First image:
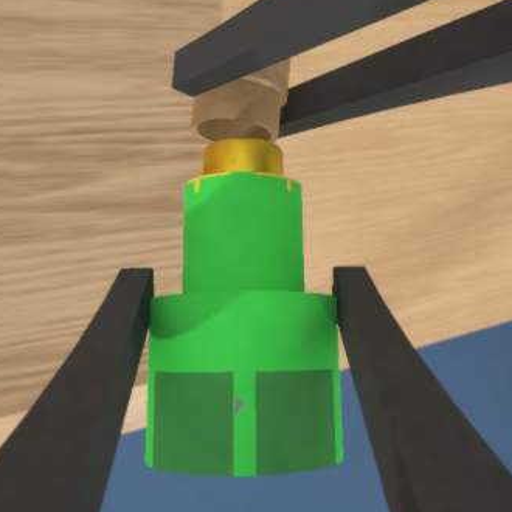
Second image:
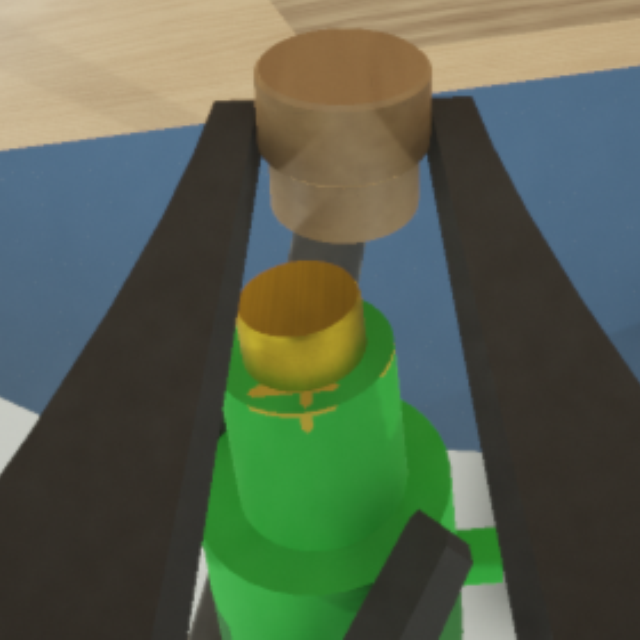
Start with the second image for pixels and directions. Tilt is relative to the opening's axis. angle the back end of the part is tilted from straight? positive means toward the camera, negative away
+4°
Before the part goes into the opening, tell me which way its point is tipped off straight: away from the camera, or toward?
Away
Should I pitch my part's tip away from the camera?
No.
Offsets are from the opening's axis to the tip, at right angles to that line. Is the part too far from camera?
No
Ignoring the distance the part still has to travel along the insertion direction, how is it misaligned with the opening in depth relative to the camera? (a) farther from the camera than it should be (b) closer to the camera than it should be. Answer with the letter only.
b
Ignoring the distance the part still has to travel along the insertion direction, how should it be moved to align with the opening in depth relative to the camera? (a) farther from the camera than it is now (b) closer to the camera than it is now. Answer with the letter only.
a
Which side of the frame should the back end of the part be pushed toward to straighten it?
Left
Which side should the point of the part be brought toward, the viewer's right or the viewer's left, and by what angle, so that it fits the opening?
The viewer's right, 5°
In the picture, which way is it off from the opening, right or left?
left
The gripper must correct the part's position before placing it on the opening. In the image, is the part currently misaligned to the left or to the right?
To the left
